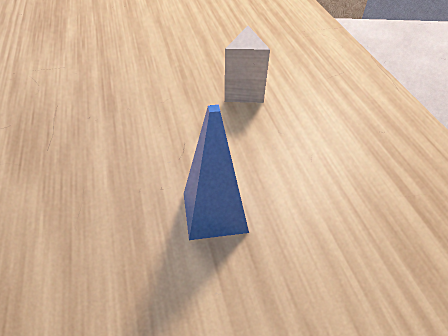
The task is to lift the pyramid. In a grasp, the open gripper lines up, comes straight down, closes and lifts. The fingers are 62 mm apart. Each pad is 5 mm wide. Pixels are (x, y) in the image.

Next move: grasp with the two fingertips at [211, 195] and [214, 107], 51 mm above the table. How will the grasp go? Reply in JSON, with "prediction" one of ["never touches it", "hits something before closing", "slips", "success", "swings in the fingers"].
{"prediction": "success"}
